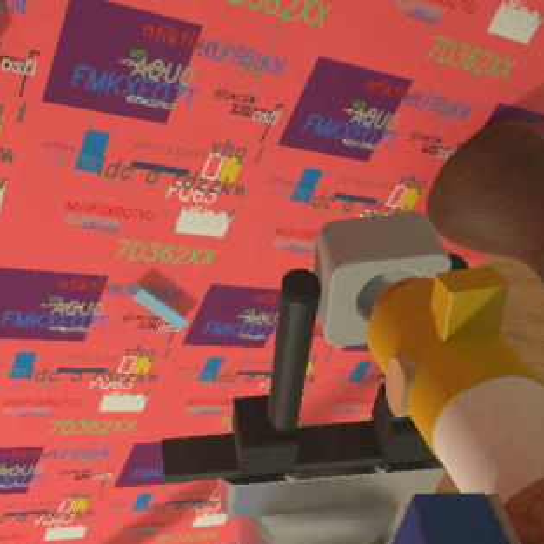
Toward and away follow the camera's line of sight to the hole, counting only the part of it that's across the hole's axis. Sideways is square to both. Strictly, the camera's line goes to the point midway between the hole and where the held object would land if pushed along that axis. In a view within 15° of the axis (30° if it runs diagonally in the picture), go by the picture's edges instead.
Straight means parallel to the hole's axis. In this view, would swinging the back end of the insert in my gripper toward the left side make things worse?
No
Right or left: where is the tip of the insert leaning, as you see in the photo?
left
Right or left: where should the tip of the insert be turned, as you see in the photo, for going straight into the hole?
right
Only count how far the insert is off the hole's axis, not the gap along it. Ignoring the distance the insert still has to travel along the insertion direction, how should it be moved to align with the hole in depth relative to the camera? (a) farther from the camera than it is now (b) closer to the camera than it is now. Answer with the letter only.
a
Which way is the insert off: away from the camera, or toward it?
toward
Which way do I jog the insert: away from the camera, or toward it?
away
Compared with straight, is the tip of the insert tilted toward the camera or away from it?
The tip is tilted 5° away from the camera.
